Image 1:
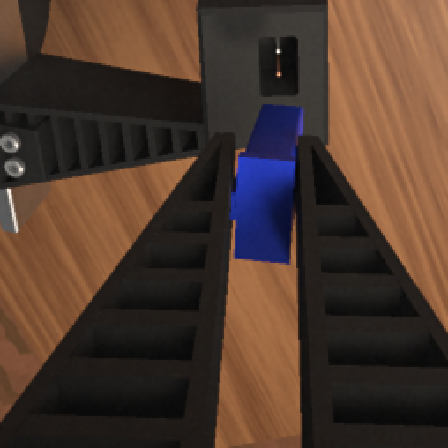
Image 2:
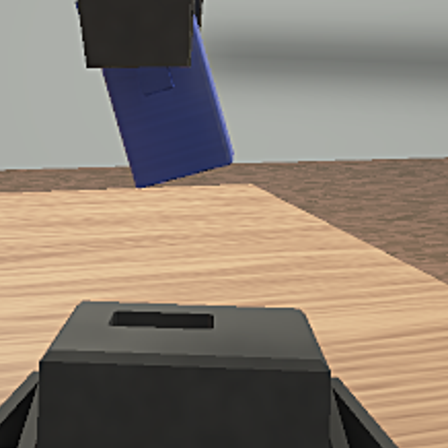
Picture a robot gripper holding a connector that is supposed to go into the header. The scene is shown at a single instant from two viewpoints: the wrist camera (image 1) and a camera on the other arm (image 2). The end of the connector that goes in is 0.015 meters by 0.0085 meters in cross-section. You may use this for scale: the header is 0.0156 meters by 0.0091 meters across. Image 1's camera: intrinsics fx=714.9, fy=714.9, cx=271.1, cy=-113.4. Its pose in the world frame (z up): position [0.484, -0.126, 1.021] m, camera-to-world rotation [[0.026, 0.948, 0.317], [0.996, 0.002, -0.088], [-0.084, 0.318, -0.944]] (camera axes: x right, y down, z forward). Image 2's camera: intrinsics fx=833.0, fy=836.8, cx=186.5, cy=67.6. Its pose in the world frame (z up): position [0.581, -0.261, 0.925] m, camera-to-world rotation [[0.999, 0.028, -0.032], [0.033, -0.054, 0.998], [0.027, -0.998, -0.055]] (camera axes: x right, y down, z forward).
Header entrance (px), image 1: [278, 67]
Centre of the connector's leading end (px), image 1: [281, 142]
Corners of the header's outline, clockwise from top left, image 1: [257, 37], [298, 36], [299, 95], [259, 96]
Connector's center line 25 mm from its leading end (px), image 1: [266, 198]
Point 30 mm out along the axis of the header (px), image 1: [282, 155]
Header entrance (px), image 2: [162, 319]
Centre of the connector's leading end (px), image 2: [186, 171]
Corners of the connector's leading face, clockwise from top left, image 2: [142, 178], [234, 153], [233, 164], [135, 190]
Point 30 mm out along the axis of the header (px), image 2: [168, 119]
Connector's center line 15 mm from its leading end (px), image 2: [158, 75]
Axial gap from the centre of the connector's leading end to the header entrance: 0.0223 m
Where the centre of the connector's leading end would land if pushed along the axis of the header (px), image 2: [182, 320]
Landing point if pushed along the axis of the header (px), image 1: [278, 78]

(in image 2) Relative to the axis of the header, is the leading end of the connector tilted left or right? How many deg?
Right, 18 degrees

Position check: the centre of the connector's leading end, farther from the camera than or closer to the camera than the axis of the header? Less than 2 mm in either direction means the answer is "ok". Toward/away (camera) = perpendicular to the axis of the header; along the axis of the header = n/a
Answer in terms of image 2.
ok

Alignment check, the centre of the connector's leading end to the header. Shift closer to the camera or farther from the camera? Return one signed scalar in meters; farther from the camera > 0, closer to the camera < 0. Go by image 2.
+0.0002

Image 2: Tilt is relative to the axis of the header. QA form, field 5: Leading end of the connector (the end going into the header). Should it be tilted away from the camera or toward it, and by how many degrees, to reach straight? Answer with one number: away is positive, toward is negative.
-6°

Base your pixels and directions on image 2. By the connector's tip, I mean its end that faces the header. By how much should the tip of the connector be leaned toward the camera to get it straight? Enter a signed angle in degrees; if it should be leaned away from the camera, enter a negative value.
6°

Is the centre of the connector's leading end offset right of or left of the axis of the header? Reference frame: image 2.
Right

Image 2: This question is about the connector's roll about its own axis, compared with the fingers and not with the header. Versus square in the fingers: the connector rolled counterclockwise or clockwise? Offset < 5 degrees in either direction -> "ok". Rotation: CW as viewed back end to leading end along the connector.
ok

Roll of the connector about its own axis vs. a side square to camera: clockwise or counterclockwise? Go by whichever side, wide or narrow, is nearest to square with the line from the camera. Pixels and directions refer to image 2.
Clockwise
